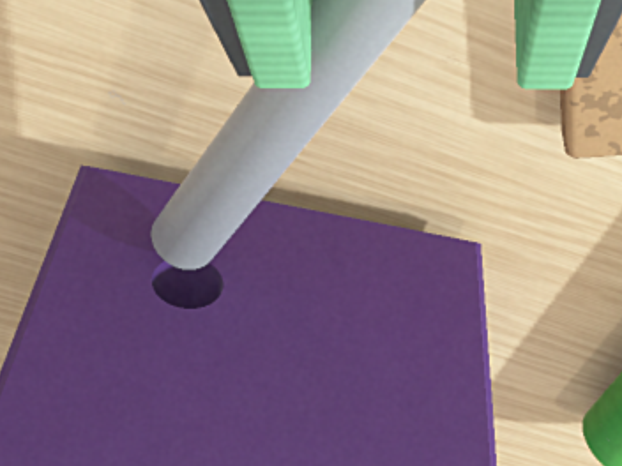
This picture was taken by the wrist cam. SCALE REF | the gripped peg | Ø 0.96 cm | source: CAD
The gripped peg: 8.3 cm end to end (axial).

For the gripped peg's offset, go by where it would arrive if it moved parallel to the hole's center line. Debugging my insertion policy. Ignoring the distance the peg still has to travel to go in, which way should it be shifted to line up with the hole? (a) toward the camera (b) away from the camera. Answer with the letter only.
a
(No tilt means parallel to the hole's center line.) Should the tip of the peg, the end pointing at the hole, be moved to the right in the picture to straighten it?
Yes
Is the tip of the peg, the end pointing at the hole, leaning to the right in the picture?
No
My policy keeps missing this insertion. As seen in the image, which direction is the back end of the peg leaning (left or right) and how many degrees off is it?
Right, 15 degrees
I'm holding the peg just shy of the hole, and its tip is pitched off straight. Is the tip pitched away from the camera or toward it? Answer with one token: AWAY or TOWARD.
AWAY
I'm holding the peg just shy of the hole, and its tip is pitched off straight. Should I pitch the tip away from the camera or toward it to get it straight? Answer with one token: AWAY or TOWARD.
TOWARD
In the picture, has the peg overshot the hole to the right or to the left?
It has overshot to the left.
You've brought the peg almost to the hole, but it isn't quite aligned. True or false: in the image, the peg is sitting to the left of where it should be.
True
